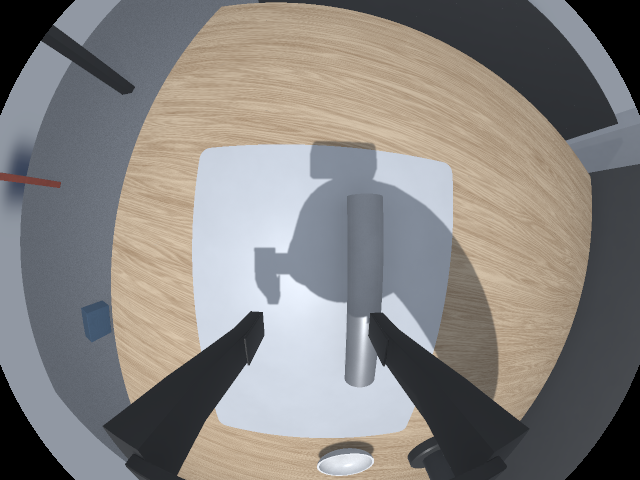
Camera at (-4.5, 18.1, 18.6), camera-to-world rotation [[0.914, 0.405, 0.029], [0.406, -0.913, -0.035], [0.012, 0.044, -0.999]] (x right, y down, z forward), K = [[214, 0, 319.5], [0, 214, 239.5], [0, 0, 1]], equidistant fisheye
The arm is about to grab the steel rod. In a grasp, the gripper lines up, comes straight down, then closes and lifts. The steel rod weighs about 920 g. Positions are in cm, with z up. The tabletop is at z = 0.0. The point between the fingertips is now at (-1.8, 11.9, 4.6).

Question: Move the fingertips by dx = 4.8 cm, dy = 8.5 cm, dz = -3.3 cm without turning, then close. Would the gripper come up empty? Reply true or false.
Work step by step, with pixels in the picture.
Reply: Open fingertips: (365, 241) and (442, 242)
Their height above the table: 1.3 cm
Way in: a finger hits the steel rod at (369, 230).
Answer: true

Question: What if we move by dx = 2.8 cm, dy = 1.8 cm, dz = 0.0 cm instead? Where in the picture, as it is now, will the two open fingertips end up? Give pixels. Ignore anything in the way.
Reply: (309, 318) and (411, 314)

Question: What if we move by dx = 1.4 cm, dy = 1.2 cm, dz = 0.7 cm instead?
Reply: (285, 321) and (395, 319)
